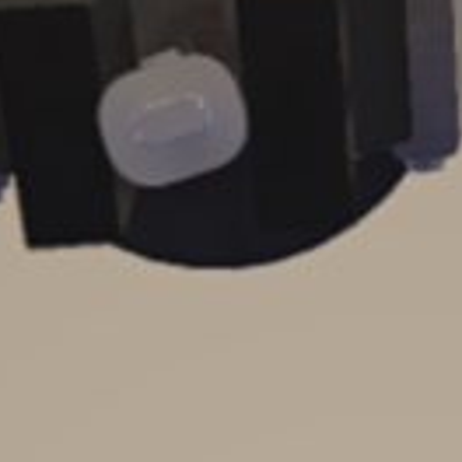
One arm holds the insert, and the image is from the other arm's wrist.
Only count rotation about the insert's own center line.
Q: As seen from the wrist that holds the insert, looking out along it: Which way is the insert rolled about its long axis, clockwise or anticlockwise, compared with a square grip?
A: Clockwise
